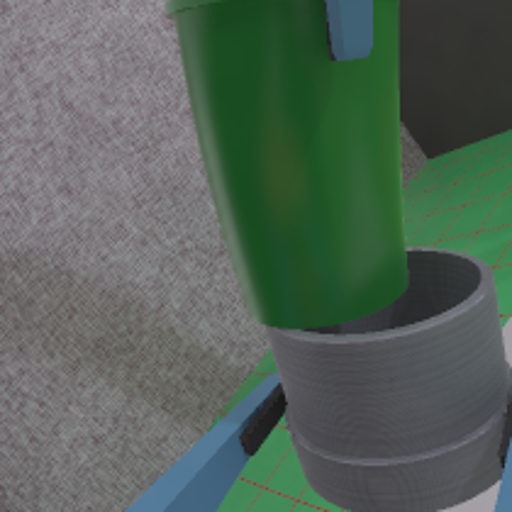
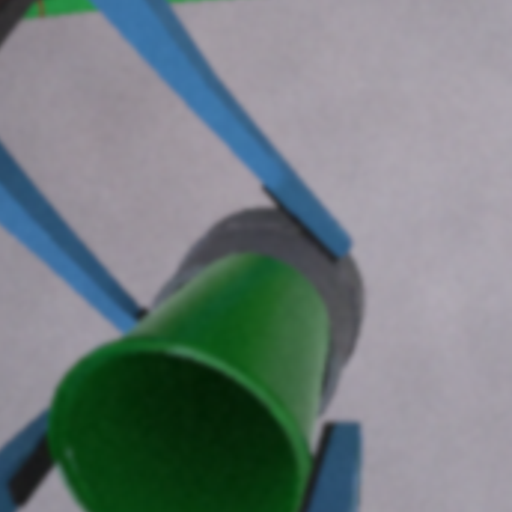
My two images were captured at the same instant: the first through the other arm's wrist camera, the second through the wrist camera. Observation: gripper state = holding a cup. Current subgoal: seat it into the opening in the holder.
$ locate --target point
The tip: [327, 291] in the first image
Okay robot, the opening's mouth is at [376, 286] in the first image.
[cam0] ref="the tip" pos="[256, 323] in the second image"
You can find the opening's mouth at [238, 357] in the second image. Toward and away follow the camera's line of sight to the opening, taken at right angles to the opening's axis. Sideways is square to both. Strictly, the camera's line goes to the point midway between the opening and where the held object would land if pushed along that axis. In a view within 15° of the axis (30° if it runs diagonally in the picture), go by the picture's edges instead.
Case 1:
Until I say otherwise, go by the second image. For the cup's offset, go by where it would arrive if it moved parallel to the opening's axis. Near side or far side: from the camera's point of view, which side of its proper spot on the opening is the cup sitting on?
Near side
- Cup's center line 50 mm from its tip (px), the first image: [287, 13]
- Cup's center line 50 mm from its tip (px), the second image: [182, 455]
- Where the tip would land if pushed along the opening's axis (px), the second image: [256, 323]
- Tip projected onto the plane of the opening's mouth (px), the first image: [327, 292]
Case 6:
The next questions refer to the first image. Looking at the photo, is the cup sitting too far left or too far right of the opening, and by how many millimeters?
Too far left, 9.4 mm
